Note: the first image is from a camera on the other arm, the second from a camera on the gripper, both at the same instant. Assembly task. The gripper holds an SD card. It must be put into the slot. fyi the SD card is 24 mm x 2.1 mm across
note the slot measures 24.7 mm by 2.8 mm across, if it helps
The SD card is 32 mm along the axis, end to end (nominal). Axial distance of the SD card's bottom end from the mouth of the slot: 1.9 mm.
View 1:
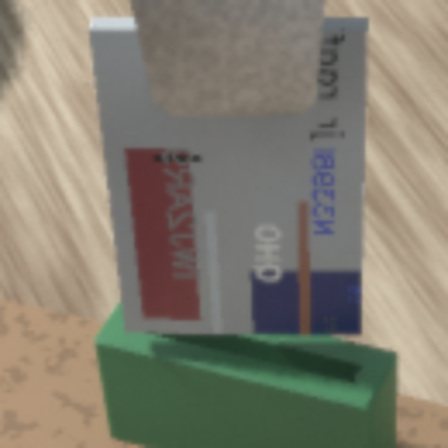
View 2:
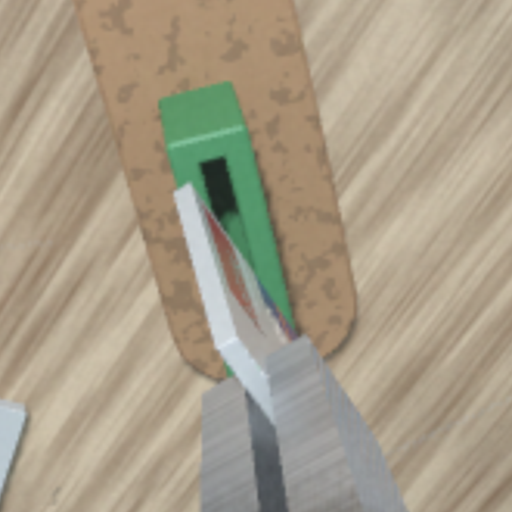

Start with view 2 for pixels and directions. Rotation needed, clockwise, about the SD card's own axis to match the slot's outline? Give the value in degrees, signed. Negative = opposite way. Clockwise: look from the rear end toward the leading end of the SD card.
+19
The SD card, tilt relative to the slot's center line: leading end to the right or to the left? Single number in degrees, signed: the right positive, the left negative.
-2
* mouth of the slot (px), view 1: (244, 344)
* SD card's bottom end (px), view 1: (243, 329)
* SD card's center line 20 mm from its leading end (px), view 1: (234, 149)
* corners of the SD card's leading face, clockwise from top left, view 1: (127, 321), (361, 324), (360, 337), (125, 334)
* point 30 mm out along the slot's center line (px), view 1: (224, 72)
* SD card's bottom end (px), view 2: (240, 269)
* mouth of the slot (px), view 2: (238, 260)
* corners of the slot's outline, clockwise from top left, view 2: (199, 164), (225, 157), (273, 350), (249, 356)
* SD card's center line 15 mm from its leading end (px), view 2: (263, 339)
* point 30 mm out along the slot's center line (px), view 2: (274, 416)
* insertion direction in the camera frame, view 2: [0.00, -0.53, 0.85]
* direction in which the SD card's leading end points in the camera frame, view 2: [-0.04, -0.52, 0.86]
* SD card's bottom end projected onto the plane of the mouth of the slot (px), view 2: (238, 261)
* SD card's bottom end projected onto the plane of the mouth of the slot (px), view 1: (244, 344)
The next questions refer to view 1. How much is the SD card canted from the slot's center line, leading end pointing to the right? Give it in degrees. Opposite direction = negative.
-1
